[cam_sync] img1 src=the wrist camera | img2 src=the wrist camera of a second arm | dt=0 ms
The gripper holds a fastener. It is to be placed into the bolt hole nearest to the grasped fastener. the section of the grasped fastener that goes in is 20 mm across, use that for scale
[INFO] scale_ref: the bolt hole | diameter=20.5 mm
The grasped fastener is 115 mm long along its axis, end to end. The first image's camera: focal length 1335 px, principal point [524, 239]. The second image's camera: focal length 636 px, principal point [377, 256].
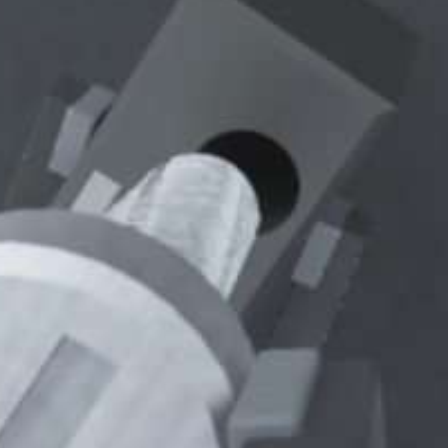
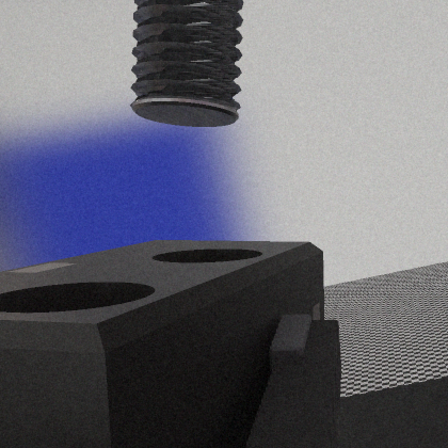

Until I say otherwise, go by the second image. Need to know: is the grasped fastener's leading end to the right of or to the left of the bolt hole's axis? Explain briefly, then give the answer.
Tip at [186, 116], bolt hole at [208, 255]
Gap along the axis ≈ 26.1 mm
Pushed straight in, it lands at [192, 254]
Its miss has a component of 15.6 px left
Scale that way ≈ 5.4 px/mm
Offset = 15.6 / 5.4 = 2.9 mm
Answer: left
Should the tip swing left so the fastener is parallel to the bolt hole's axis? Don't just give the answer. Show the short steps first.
Tip at [186, 116]
10 mm back along its center line: [188, 63]
If it were straight, that would be at [184, 62]
The difference has a component of 3.8 px right
At about 5.58 px/mm, that's 3.8 / 5.58 = 0.7 mm
Its tail end leans asin(0.7 / 10) = 4° that way, so its tip points left
Answer: no
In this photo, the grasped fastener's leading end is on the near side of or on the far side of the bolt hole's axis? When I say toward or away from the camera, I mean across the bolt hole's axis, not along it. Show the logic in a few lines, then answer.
The second image: tip at [186, 116], bolt hole at [208, 255]
The first image: tip at [198, 211], bolt hole at [244, 183]
Let g be the gap along the axis, d the offset away from the second image's camera, and s the offset to the right in the second image
s ≈ -2.9 mm
In the second image it looks 26.2 mm out along the axis: 0.99 g + 0.12 d = 26.2
In the first image it looks 7.8 mm out along the axis: 0.33 g - 0.85 d - 0.41 s = 7.8
Solving: g = 26.2 mm, d = 2.4 mm
Answer: far side
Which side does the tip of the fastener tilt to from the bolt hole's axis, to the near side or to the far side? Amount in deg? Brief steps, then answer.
Tip at [186, 116]
10 mm back along its center line: [188, 63]
If it were straight, that would be at [184, 62]
The difference has a component of 1.1 px to the far side
At about 0.89 px/mm, that's 1.1 / 0.89 = 1.2 mm
Its tail end leans asin(1.2 / 10) = 7° that way, so its tip points to the near side
Answer: near side, 7°
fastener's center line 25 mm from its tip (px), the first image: [175, 243]
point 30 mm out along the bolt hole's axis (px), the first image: [210, 235]
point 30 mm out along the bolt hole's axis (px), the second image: [201, 94]
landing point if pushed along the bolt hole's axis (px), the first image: [229, 169]
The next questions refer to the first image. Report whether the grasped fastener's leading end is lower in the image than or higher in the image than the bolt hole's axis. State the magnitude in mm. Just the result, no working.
higher, 2.8 mm
